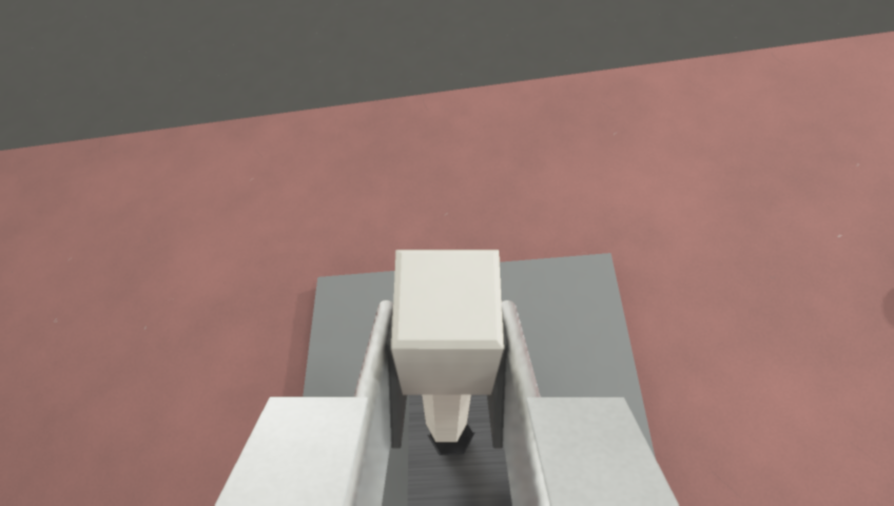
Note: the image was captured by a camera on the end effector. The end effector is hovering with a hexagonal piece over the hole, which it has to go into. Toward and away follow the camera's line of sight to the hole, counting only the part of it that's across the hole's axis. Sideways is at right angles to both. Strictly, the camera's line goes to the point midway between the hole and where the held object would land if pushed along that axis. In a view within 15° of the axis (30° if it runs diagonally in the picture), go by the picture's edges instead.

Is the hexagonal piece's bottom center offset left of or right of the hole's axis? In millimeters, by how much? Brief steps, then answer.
Bottom at [446, 423], hole at [451, 433]
Gap along the axis ≈ 11.6 mm
Pushed straight in, it lands at [450, 435]
Its miss has a component of 1.2 px left
Scale that way ≈ 3.25 px/mm
Offset = 1.2 / 3.25 = 0.4 mm
=> 0.4 mm left
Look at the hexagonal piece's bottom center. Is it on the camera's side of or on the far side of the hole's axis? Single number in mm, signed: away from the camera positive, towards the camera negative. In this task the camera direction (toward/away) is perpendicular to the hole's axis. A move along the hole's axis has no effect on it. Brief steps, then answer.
Bottom at [446, 423], hole at [451, 433]
Gap along the axis ≈ 11.6 mm
Pushed straight in, it lands at [450, 435]
Its miss has a component of 2.1 px towards the camera
Scale that way ≈ 3.21 px/mm
Offset = 2.1 / 3.21 = 0.7 mm
=> -0.7
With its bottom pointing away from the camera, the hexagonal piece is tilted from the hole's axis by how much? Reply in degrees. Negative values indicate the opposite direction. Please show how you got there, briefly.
If it were straight, the hexagonal piece would be seen about 19° from end-on
It's seen about 12° from end-on
Its top leans 19 - 12 = 7° towards the camera, so its bottom points away from the camera
=> 7
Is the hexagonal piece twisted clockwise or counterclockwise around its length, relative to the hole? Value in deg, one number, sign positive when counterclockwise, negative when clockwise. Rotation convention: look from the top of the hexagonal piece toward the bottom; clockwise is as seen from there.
-2
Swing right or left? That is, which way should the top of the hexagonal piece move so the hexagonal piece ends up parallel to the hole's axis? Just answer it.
left
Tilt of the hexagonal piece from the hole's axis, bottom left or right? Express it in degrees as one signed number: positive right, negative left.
-4
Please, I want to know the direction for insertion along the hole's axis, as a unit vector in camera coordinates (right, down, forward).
[0.12, 0.56, 0.82]
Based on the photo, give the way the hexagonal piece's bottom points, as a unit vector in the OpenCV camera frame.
[0.00, 0.47, 0.88]
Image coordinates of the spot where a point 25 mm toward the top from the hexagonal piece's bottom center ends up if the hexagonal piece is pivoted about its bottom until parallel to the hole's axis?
[434, 393]
